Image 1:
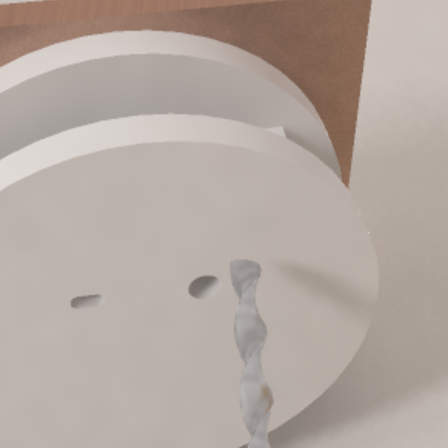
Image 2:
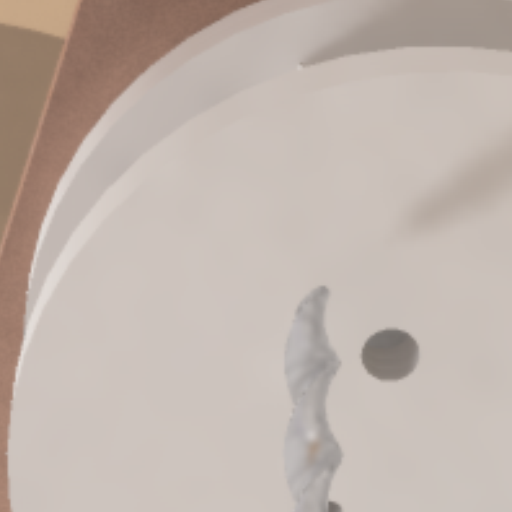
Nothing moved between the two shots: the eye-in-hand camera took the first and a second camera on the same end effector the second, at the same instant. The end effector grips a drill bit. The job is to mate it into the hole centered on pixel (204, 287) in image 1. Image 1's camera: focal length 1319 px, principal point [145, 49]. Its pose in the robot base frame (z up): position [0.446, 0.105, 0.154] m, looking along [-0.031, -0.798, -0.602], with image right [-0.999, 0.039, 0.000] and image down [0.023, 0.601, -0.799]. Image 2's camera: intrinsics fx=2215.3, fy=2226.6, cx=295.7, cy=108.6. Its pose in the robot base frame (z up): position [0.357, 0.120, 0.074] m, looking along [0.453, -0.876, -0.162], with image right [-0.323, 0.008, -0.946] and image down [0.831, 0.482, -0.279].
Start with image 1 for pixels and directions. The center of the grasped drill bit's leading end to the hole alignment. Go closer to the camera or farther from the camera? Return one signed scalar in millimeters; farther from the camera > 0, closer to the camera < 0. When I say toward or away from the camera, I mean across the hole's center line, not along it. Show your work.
Image 1: leading end at [245, 264], hole at [204, 287]
Image 2: leading end at [312, 305], hole at [390, 355]
Let g be the gap along the axis, d the offset away from image 1's camera, and s the offset to the right in image 1
s ≈ 5.1 mm
In image 1 it looks -1.3 mm out along the axis: 0.75 g + 0.66 d - 0.01 s = -1.3
In image 2 it looks -4.4 mm across the axis (right is positive): 0.96 d + 0.27 s = -4.4
Solving: g = 3.6 mm, d = -6.0 mm
Final answer: 6.0
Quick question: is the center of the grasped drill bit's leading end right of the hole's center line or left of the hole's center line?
right
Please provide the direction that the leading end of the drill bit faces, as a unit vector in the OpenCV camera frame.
[0.00, -0.60, 0.80]
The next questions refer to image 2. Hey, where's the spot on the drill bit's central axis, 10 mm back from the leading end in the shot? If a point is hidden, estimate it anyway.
[313, 404]
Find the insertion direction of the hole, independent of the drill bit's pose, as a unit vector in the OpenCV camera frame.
[-0.05, -0.38, 0.92]
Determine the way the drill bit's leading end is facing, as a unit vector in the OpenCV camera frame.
[0.00, -0.51, 0.86]
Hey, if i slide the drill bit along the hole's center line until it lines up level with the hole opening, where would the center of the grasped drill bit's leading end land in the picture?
[309, 279]
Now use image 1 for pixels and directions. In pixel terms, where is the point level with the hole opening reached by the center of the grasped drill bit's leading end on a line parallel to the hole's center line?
[238, 241]
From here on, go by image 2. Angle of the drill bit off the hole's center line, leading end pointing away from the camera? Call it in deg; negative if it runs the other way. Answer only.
-8
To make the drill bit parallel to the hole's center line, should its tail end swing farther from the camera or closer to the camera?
closer
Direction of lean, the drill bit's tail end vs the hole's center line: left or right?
left
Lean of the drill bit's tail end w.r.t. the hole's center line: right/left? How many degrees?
4° left
